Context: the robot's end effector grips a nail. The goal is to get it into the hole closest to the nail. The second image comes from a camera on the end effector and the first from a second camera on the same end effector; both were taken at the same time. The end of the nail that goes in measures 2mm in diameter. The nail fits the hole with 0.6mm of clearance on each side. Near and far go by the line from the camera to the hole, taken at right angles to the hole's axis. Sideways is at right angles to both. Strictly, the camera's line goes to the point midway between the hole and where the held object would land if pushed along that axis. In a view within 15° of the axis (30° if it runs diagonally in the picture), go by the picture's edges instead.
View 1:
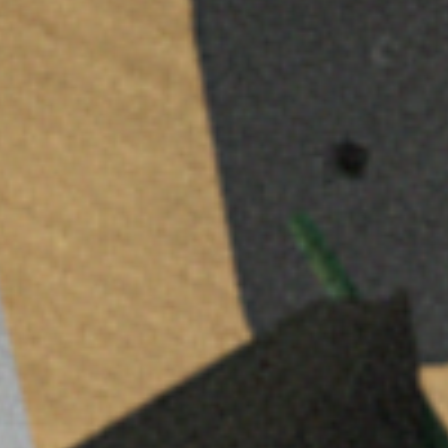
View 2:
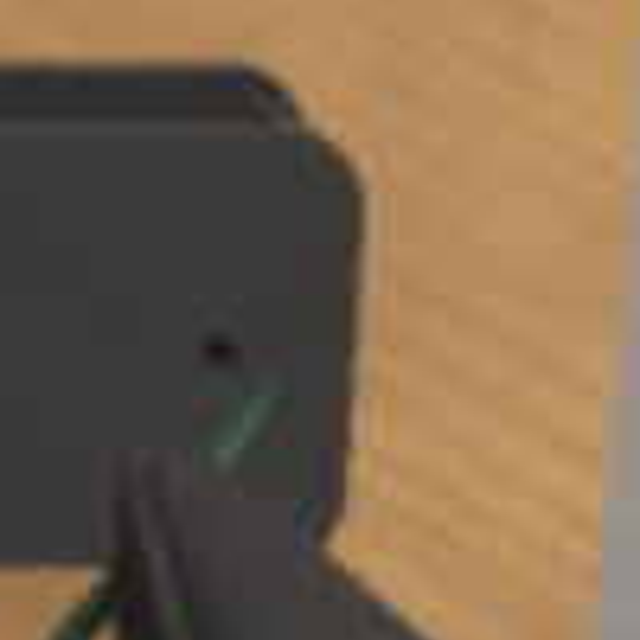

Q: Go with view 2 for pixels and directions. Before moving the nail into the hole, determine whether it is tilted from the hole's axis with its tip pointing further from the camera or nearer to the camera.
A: further
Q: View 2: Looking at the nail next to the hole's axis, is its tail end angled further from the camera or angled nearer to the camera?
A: nearer
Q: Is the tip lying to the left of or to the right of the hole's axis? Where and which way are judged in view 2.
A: right
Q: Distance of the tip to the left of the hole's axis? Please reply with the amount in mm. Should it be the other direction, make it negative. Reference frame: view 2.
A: -3.6
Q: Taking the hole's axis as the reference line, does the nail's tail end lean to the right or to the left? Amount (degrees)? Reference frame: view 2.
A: left, 18 deg
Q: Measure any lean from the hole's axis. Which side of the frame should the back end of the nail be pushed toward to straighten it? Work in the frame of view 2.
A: Right
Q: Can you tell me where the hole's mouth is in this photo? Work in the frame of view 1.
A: (349, 158)
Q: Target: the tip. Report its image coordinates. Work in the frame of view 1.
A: (293, 212)
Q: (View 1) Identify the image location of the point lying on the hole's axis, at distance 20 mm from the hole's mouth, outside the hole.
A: (299, 218)
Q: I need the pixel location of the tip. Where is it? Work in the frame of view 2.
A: (275, 377)
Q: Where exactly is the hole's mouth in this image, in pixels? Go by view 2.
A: (219, 359)
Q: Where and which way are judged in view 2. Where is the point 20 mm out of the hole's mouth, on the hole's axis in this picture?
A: (258, 449)
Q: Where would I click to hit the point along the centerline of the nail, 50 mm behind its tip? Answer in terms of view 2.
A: (97, 607)
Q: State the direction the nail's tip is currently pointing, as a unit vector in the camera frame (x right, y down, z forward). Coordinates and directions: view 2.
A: [0.38, -0.17, 0.91]
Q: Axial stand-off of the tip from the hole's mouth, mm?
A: 10.0 mm
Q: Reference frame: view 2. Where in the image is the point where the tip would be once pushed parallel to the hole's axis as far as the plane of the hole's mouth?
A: (255, 336)
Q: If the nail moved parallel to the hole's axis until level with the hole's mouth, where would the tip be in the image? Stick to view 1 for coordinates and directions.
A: (319, 183)
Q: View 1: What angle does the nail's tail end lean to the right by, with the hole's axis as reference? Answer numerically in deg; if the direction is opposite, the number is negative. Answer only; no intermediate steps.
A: 23
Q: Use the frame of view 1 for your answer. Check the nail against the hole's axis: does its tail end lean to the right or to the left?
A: right
